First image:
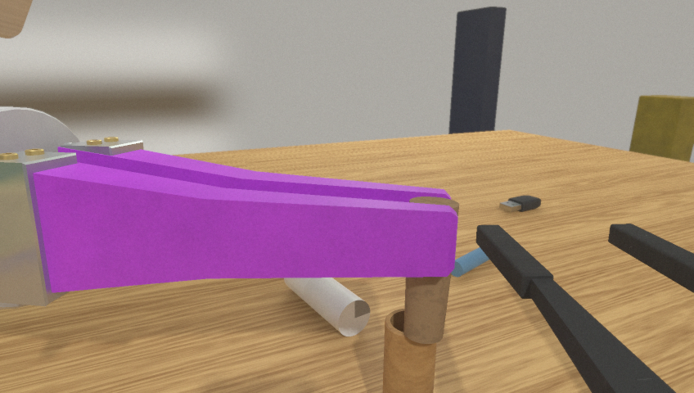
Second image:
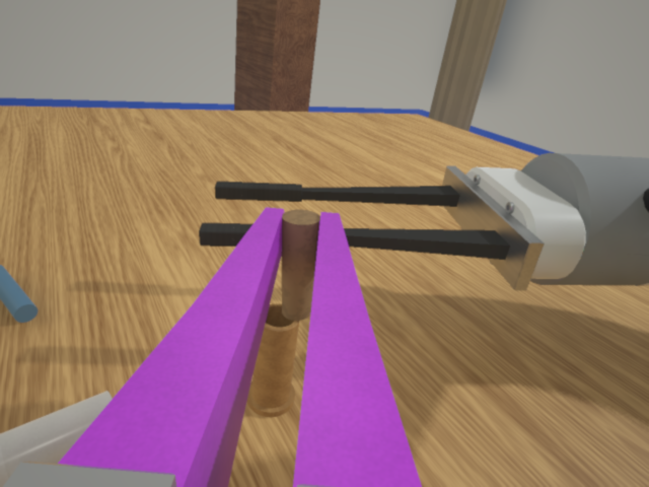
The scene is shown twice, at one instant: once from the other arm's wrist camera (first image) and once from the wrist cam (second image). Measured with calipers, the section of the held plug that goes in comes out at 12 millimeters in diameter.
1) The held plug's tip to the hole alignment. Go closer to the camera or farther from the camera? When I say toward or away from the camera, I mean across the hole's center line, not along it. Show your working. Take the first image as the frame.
The first image: bottom at (423, 333), hole at (411, 321)
The second image: bottom at (296, 311), hole at (278, 316)
Let g be the gap along the axis, d the offset away from the first image's camera, and s the offset to the right in the first image
s ≈ 3.6 mm
In the first image it looks -2.8 mm out along the axis: 0.85 g + 0.53 d - 0.01 s = -2.8
In the second image it looks 6.4 mm across the axis (right is positive): -0.99 d + 0.11 s = 6.4
Solving: g = 0.5 mm, d = -6.1 mm
So: farther
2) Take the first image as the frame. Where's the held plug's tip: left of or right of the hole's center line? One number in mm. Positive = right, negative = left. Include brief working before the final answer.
Bottom at (423, 333), hole at (411, 321)
Gap along the axis ≈ 0.5 mm
Pushed straight in, it lands at (423, 334)
Its miss has a component of 12.6 px right
Scale that way ≈ 3.55 px/mm
Offset = 12.6 / 3.55 = 3.5 mm
So: 3.5
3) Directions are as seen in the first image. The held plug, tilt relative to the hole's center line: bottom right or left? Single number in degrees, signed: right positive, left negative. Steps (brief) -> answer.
Bottom at (423, 333)
30 mm back along its center line: (431, 230)
If it were straight, that would be at (429, 232)
The difference has a component of 2.4 px right
At about 3.9 px/mm, that's 2.4 / 3.9 = 0.6 mm
Its upper end leans asin(0.6 / 30) = 1° that way, so its bottom points left
So: -1
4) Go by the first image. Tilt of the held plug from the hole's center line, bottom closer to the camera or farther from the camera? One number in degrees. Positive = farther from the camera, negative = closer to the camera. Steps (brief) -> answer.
Bottom at (423, 333)
30 mm back along its center line: (431, 230)
If it were straight, that would be at (429, 232)
The difference has a component of 2.4 px farther from the camera
At about 1.37 px/mm, that's 2.4 / 1.37 = 1.8 mm
Its upper end leans asin(1.8 / 30) = 3° that way, so its bottom points closer to the camera
So: -3
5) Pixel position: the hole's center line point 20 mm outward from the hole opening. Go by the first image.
(414, 259)
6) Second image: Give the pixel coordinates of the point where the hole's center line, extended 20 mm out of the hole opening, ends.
(283, 268)
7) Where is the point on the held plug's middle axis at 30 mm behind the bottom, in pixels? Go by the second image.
(300, 238)
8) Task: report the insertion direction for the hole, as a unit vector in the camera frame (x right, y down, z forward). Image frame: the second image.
[-0.13, 0.88, 0.46]
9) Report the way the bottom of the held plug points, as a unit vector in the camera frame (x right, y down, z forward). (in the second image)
[-0.07, 0.90, 0.44]
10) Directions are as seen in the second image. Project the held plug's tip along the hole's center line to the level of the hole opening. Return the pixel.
(296, 312)
